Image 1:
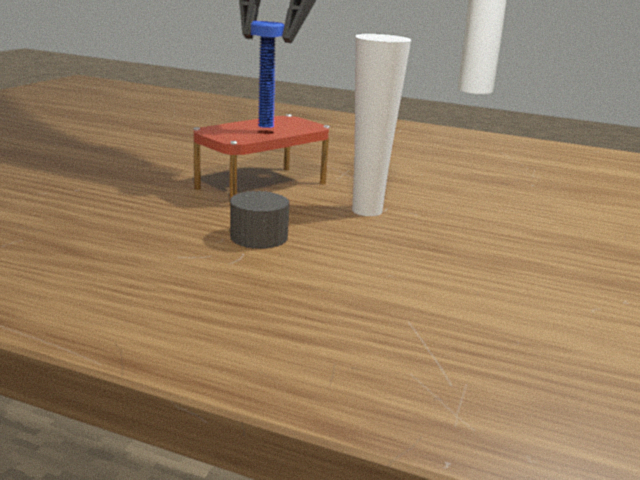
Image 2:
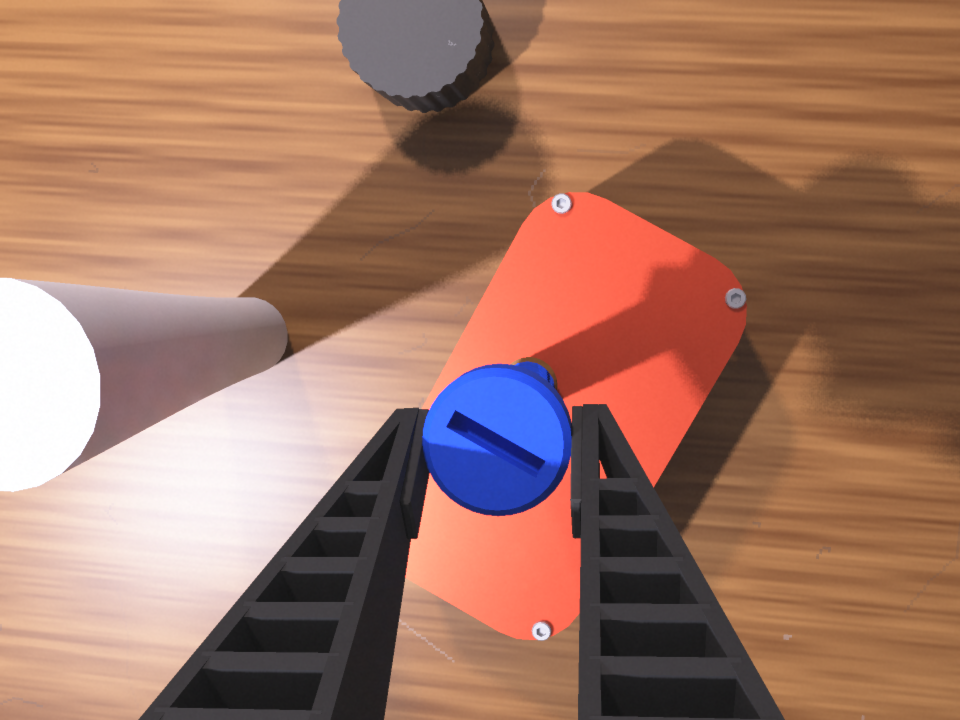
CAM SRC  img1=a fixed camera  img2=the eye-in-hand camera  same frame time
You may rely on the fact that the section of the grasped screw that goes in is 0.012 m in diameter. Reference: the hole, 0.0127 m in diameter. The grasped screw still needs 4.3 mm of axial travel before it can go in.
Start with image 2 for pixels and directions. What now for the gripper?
It's lined up and straight, so guide it straight in.
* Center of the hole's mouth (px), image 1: (265, 132)
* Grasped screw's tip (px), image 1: (265, 126)
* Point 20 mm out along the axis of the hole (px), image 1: (266, 104)
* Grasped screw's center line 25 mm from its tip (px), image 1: (266, 90)
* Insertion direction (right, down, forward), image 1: [-0.06, 0.92, 0.40]
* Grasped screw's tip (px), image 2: (528, 387)
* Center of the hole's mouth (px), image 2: (529, 385)
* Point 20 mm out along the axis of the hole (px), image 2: (521, 396)
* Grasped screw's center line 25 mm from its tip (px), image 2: (519, 403)
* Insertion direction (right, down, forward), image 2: [0.13, -0.09, 0.99]
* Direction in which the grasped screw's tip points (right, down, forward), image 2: [0.12, -0.09, 0.99]
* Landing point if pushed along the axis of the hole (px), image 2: (529, 385)
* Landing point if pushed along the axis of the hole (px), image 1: (265, 132)
